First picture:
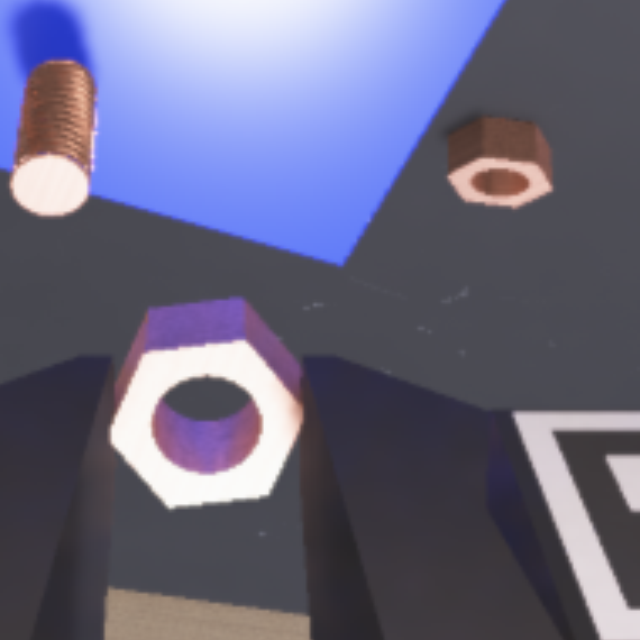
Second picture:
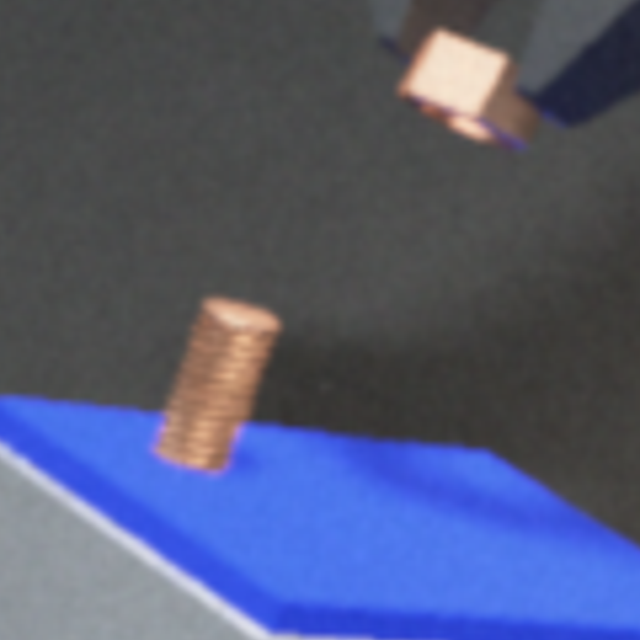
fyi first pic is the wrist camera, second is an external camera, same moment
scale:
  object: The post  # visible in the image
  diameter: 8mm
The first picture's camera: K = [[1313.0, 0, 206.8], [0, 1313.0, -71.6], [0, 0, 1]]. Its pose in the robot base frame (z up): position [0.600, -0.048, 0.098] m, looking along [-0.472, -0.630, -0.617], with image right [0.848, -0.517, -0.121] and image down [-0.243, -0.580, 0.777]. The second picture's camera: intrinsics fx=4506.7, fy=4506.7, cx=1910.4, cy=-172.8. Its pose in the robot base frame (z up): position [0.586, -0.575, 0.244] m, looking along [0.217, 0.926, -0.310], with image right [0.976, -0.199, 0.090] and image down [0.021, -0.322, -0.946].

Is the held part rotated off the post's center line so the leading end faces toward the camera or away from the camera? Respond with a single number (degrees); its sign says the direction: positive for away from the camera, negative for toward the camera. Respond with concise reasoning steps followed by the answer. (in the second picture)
If it were straight, the held part would be seen about 81° from end-on
It's seen about 97° from end-on
Its tail end leans 97 - 81 = 16° away from the camera, so its leading end points toward the camera
Answer: -16

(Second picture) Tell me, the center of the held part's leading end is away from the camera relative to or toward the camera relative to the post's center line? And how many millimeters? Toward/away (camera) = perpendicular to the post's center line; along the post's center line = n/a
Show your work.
The second picture: leading end at [461, 123], post at [241, 313]
The first picture: leading end at [206, 374], post at [50, 186]
Let g be the gap along the axis, d the offset away from the second picture's camera, and s the offset to the right in the second picture
s ≈ 13.8 mm
In the second picture it looks 24.1 mm out along the axis: 0.98 g + 0.21 d = 24.1
In the first picture it looks 13.4 mm out along the axis: 0.66 g - 0.58 d - 0.48 s = 13.4
Solving: g = 25.7 mm, d = -5.3 mm
Answer: toward, 5.3 mm

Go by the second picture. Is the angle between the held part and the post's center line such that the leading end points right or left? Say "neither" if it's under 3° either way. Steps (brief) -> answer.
Leading end at [461, 123]
10 mm back along its center line: [507, 34]
If it were straight, that would be at [494, 30]
The difference has a component of 13.6 px right
At about 10.24 px/mm, that's 13.6 / 10.24 = 1.3 mm
Its tail end leans asin(1.3 / 10) = 7° that way, so its leading end points left
Answer: left

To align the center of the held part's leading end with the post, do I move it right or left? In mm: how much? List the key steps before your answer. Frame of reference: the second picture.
Leading end at [461, 123], post at [241, 313]
Gap along the axis ≈ 25.8 mm
Pushed straight on, it lands at [374, 363]
Its miss has a component of 142.7 px right
Scale that way ≈ 10.33 px/mm
Offset = 142.7 / 10.33 = 13.8 mm
Answer: left, 13.8 mm
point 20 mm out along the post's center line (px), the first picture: [32, 347]
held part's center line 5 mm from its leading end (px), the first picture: [206, 411]
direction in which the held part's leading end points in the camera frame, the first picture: [0.00, -0.22, 0.98]
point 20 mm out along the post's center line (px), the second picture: [308, 127]
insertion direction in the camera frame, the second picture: [-0.34, 0.94, 0.00]
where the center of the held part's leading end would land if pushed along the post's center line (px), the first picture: [199, 160]

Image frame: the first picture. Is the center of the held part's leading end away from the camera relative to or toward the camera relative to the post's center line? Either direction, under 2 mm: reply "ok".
toward

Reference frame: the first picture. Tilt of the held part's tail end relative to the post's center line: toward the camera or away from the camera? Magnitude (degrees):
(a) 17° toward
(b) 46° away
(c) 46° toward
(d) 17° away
a

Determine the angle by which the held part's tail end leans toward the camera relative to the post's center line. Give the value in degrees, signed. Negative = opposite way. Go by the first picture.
17
